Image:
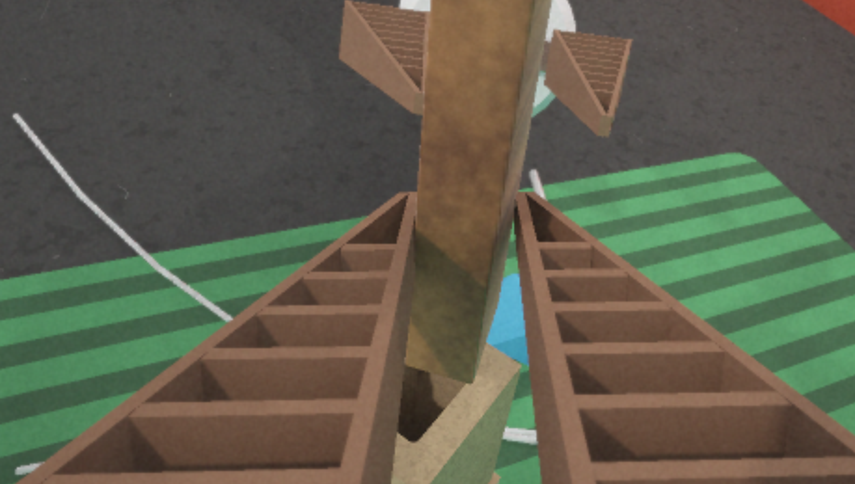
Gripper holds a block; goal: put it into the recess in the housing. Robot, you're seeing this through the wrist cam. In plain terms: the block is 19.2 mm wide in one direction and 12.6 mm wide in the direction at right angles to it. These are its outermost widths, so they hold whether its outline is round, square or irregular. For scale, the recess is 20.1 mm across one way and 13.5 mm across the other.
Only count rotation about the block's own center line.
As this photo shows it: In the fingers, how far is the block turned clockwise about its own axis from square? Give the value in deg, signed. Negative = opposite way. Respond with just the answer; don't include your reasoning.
16
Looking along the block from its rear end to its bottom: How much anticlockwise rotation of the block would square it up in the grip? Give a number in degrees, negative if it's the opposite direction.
16
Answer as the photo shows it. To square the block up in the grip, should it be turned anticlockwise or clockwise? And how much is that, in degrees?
16° anticlockwise
